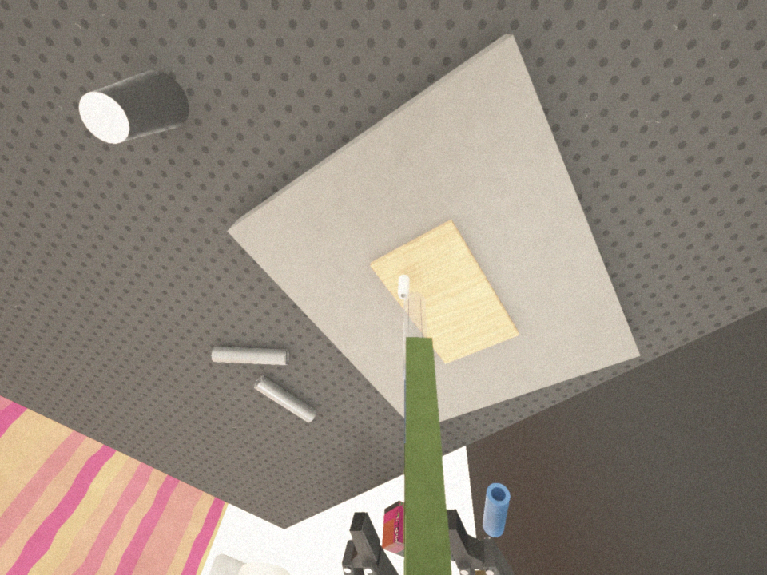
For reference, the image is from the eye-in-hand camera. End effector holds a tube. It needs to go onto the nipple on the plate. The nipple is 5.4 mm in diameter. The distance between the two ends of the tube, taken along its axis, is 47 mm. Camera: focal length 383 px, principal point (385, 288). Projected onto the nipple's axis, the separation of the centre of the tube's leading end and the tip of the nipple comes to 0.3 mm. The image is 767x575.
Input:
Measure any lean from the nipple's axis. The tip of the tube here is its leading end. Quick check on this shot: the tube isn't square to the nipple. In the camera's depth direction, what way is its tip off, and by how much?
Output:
Away from the camera, 2°

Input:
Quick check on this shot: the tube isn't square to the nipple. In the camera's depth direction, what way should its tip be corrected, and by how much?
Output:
Toward the camera, 2°

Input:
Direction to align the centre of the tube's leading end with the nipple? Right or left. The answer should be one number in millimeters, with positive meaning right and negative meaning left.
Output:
-5.2

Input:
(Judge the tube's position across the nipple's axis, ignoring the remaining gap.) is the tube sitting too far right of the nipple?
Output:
yes

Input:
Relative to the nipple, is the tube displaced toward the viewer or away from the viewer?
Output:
Away from the viewer

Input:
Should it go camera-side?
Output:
Yes.

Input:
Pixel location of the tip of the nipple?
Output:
(403, 295)

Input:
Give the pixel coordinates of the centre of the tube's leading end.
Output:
(414, 300)

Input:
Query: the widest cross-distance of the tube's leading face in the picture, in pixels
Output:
21 px

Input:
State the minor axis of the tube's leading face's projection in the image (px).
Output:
17 px

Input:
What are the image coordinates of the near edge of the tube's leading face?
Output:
(414, 291)

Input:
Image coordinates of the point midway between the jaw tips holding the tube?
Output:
(417, 354)

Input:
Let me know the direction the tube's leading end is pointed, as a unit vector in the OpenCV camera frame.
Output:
[0.05, -0.54, 0.84]

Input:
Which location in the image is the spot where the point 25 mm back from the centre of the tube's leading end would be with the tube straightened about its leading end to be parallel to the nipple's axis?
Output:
(414, 336)

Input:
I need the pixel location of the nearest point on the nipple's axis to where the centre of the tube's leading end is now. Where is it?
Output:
(403, 296)

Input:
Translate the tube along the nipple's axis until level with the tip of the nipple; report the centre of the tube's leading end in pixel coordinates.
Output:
(414, 299)
